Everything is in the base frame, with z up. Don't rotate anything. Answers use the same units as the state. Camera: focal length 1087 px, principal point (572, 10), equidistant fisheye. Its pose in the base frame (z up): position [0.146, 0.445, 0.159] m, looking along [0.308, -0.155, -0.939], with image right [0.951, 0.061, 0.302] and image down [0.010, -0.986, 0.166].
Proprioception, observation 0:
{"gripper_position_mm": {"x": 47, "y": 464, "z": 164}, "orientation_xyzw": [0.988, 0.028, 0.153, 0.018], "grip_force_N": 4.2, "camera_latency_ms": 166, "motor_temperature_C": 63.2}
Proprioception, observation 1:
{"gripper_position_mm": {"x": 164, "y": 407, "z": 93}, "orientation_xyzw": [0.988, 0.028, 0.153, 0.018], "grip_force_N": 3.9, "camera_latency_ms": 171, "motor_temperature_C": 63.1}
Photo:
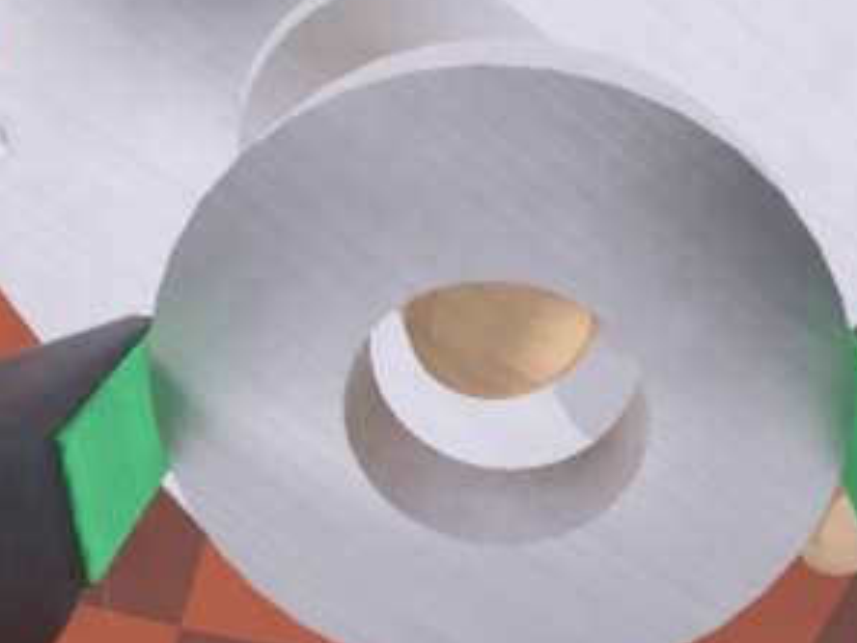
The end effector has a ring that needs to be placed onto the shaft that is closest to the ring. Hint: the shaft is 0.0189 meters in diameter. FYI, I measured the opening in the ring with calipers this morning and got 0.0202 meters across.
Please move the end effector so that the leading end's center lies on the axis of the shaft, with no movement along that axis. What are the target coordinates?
{"x": 169, "y": 402, "z": 93}
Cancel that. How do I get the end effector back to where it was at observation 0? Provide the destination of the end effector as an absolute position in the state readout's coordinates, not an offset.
{"x": 47, "y": 464, "z": 164}
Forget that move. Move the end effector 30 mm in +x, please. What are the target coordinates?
{"x": 194, "y": 407, "z": 93}
